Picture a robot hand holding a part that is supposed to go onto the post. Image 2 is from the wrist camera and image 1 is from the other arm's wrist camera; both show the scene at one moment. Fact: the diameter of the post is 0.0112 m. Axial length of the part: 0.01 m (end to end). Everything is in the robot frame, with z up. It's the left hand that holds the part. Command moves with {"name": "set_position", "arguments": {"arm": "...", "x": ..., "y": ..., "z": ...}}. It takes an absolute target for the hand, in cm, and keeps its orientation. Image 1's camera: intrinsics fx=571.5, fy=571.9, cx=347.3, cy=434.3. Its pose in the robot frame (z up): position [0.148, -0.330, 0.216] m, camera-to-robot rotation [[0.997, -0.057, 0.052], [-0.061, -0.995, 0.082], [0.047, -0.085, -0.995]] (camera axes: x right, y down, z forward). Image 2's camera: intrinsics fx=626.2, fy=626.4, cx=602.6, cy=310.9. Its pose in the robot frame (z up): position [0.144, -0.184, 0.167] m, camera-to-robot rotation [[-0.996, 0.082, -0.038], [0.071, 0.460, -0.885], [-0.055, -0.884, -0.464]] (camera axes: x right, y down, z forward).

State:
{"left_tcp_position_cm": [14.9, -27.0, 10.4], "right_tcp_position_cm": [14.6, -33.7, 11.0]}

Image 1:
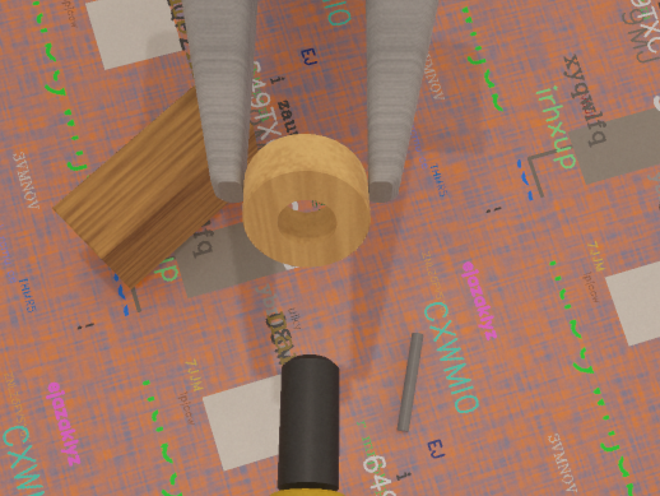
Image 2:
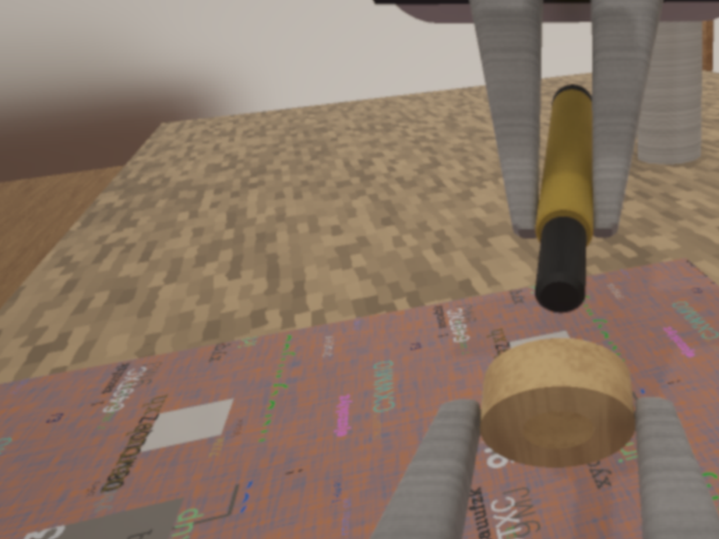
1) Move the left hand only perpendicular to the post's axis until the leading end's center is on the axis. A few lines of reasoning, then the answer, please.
Now at [14.9, -27.0, 10.4]
Move by [0.1, -0.1, -0.3]
x: 14.9 + 0.1 = 15.0
y: -27.0 - 0.1 = -27.1
z: 10.4 - 0.3 = 10.1
Final answer: {"name": "set_position", "arguments": {"arm": "left", "x": 15.0, "y": -27.1, "z": 10.1}}
